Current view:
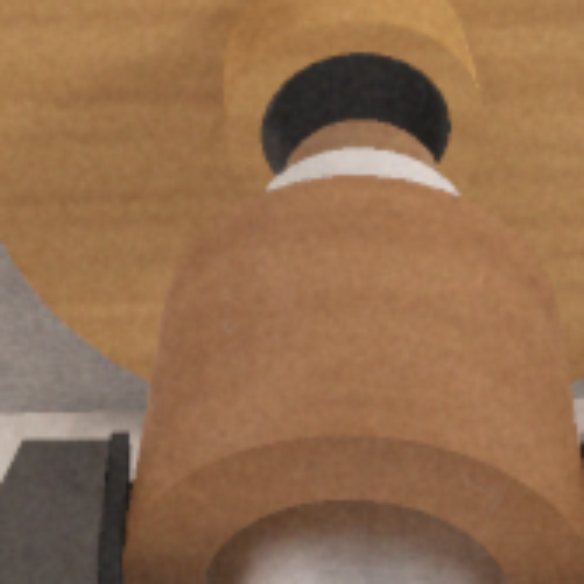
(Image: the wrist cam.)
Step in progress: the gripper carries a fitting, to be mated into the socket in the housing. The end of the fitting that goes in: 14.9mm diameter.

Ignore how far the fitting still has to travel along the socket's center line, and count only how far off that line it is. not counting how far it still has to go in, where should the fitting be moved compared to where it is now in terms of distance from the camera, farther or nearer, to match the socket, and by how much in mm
nearer, 1.9 mm
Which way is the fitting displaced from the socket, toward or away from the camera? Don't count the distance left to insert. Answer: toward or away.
away
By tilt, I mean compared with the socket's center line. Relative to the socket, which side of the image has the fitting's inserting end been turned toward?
Right
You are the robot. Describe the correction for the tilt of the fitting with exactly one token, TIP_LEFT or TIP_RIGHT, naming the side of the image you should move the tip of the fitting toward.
TIP_LEFT
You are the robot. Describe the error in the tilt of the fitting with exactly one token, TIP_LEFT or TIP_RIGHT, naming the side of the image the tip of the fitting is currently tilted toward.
TIP_RIGHT
